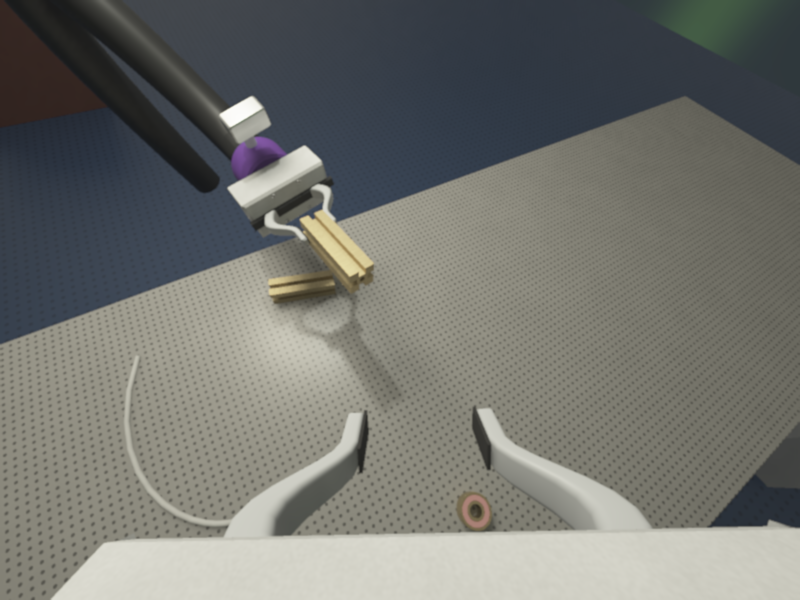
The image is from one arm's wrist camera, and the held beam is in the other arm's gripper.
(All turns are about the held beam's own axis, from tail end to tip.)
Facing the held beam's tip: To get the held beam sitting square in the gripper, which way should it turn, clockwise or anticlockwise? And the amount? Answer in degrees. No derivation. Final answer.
anticlockwise, 11.0 deg
